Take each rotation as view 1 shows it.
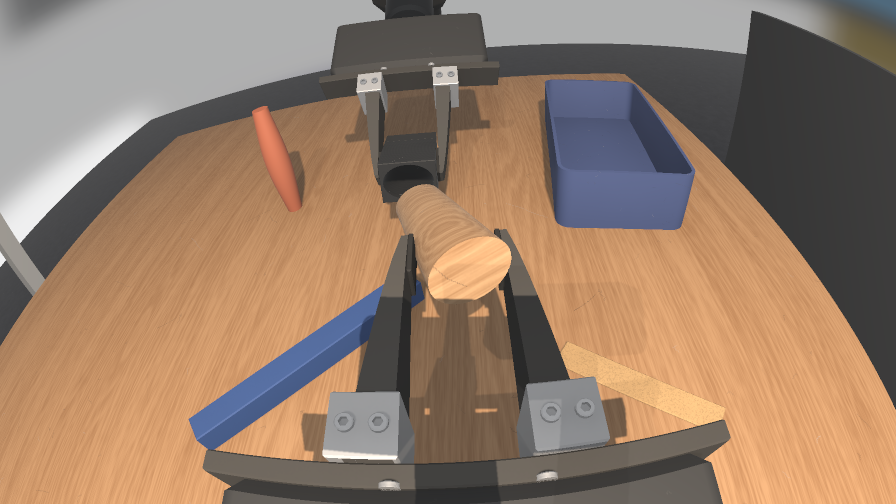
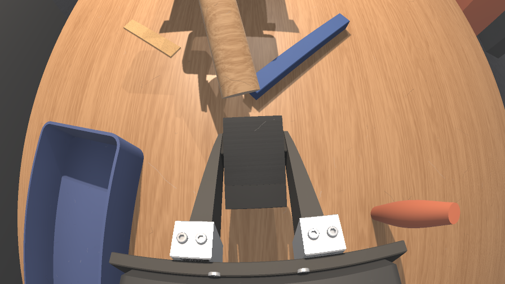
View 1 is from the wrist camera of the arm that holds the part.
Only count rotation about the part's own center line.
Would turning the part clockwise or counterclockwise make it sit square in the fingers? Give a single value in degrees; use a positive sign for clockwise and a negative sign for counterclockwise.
23.4
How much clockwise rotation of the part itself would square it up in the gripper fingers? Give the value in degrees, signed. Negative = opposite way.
23.4
